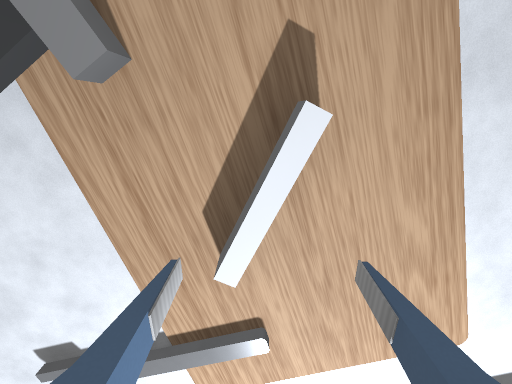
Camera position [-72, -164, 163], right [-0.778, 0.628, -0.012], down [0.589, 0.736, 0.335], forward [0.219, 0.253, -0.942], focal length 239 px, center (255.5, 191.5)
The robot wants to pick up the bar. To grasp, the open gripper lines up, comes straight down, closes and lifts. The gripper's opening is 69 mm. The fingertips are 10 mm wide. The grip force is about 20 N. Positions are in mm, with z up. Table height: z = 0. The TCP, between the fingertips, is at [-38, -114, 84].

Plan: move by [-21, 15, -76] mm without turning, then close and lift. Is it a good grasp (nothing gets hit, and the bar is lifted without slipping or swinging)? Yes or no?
No

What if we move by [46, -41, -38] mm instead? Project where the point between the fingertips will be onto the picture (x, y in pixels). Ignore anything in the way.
[152, 219]

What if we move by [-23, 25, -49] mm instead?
[321, 223]
